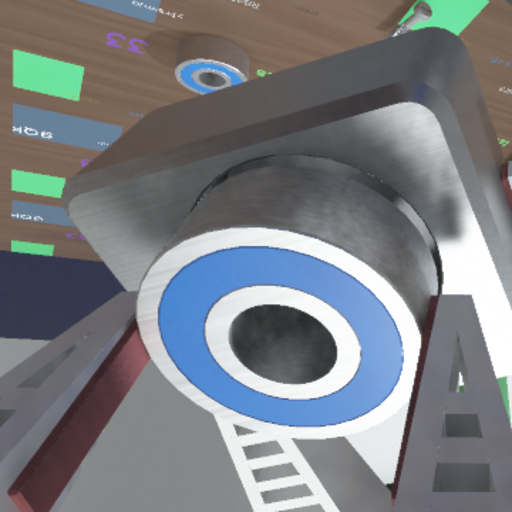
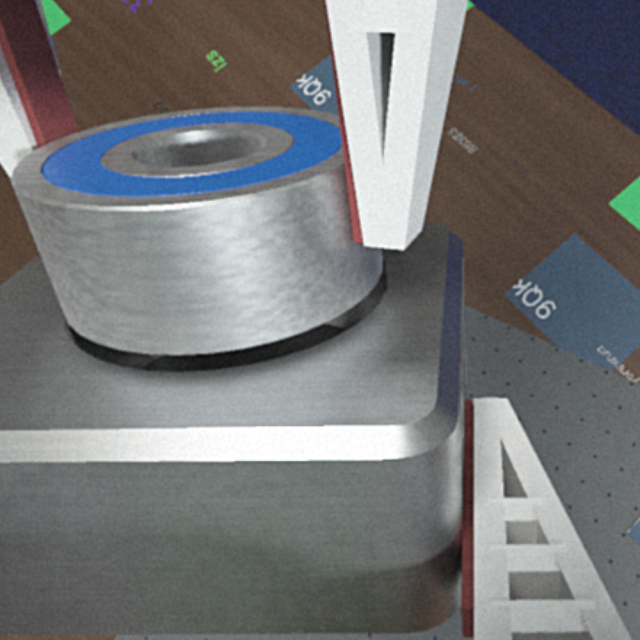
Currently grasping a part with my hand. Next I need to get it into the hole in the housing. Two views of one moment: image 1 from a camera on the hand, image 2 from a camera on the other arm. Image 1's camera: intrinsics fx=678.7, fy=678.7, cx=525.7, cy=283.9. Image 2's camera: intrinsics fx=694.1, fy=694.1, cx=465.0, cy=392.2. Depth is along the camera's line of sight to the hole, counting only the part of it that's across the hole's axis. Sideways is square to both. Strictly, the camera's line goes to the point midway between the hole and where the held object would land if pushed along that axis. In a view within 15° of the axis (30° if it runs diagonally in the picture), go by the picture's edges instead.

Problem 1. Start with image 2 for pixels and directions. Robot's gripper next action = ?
It's lined up and straight, so slide it straight in.
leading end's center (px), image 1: [313, 278]
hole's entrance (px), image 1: [317, 270]
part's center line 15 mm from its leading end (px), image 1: [284, 343]
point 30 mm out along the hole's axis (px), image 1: [252, 413]
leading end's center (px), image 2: [230, 273]
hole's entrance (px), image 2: [234, 287]
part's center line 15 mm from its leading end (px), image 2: [201, 152]
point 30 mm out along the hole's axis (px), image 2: [173, 21]
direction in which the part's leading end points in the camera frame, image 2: [0.02, 0.82, 0.58]
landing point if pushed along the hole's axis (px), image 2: [233, 287]
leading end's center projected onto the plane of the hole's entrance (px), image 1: [316, 271]
